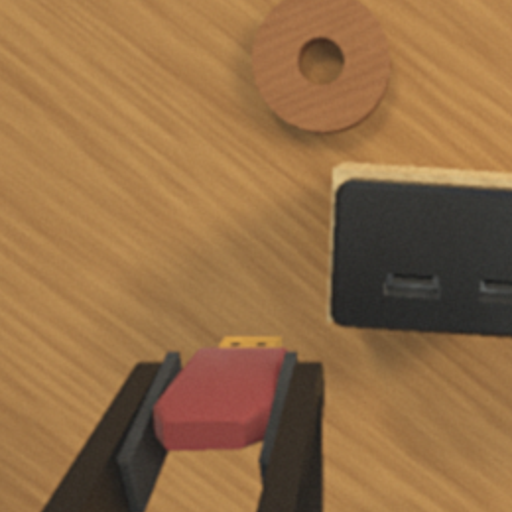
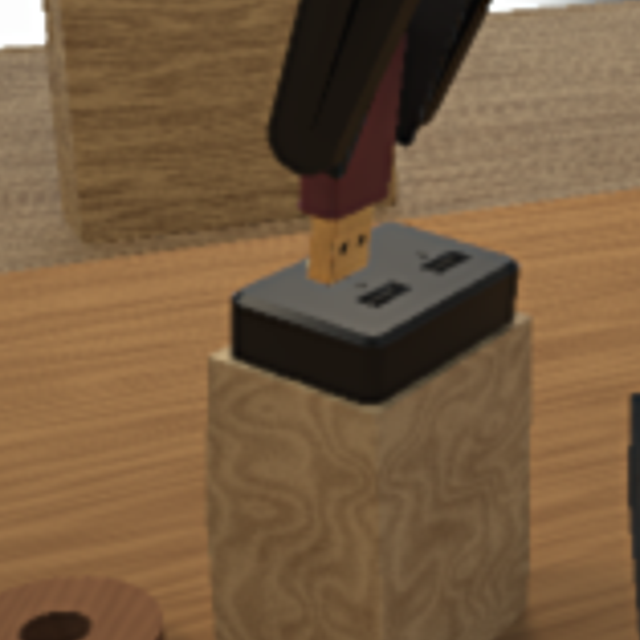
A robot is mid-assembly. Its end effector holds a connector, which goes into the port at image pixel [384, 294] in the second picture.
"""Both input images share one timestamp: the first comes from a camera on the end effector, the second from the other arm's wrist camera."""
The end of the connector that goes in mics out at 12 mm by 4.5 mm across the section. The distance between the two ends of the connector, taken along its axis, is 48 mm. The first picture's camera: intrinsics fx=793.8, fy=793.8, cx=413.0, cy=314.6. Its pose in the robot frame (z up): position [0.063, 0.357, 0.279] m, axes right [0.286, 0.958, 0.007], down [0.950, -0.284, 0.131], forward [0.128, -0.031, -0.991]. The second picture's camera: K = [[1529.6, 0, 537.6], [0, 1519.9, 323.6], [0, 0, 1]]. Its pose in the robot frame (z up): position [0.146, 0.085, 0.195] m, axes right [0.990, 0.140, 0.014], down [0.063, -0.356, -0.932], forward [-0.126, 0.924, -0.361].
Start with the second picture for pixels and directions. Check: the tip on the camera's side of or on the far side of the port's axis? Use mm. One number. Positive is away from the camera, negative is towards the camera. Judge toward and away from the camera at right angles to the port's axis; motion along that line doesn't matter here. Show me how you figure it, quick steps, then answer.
Tip at (337, 272), port at (384, 294)
Gap along the axis ≈ 18.0 mm
Pushed straight in, it lands at (332, 370)
Its miss has a component of 78.9 px towards the camera
Scale that way ≈ 2.3 px/mm
Offset = 78.9 / 2.3 = 34.3 mm
=> -34.3
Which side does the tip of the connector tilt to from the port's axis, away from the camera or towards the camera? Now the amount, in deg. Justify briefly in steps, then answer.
Tip at (337, 272)
10 mm back along its center line: (343, 216)
If it were straight, that would be at (340, 216)
The difference has a component of 0.4 px away from the camera
At about 2.14 px/mm, that's 0.4 / 2.14 = 0.2 mm
Its tail end leans asin(0.2 / 10) = 1° that way, so its tip points towards the camera
=> towards, 1 deg
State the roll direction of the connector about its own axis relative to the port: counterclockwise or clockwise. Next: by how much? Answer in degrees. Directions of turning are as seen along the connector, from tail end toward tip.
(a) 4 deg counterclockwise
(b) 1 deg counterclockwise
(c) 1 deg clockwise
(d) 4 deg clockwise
a
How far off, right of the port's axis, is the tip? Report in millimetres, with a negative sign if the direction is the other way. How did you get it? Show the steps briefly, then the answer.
Tip at (337, 272), port at (384, 294)
Gap along the axis ≈ 18.0 mm
Pushed straight in, it lands at (332, 370)
Its miss has a component of 47.2 px left
Scale that way ≈ 5.59 px/mm
Offset = 47.2 / 5.59 = 8.4 mm
=> -8.4
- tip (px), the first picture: (253, 346)
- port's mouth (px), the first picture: (412, 286)
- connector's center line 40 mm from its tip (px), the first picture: (214, 417)
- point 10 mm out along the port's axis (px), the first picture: (412, 294)
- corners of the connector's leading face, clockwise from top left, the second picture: (306, 279), (345, 259), (368, 266), (330, 286)
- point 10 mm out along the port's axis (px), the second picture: (387, 245)
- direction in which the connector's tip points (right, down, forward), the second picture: [-0.14, 0.91, 0.38]
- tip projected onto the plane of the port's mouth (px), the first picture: (268, 325)
